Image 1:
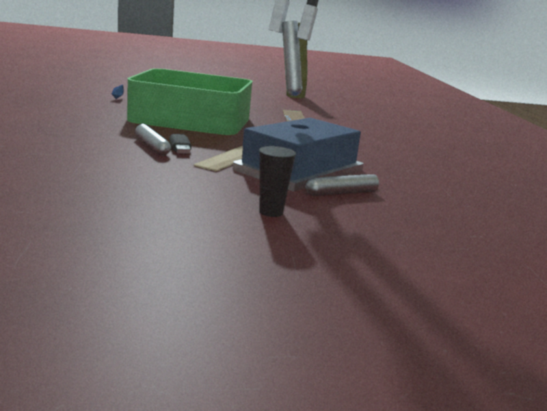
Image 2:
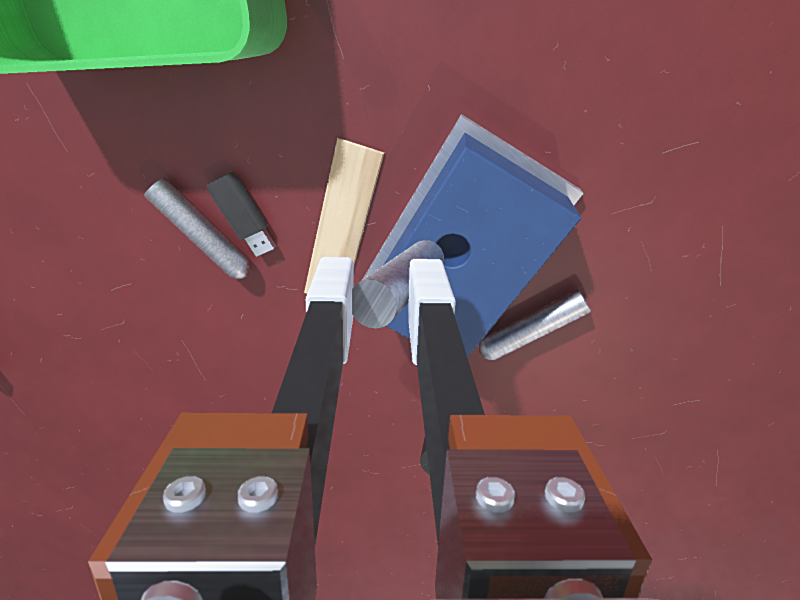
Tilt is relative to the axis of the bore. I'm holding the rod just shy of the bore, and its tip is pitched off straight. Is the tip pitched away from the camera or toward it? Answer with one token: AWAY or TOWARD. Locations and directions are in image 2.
AWAY
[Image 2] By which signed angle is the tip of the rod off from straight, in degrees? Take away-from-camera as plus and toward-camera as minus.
+11°
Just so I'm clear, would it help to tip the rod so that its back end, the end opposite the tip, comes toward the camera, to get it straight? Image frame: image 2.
No
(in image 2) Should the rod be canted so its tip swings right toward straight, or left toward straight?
Left
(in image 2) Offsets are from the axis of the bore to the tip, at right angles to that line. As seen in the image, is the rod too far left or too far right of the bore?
Too far left
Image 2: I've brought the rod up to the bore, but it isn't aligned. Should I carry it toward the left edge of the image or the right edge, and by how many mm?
The right edge, 9 mm
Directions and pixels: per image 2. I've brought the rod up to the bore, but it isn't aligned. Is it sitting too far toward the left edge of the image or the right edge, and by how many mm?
The left edge, 9 mm
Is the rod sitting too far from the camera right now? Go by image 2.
No
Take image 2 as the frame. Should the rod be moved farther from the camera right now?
Yes
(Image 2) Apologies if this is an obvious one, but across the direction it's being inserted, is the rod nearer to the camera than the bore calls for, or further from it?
nearer
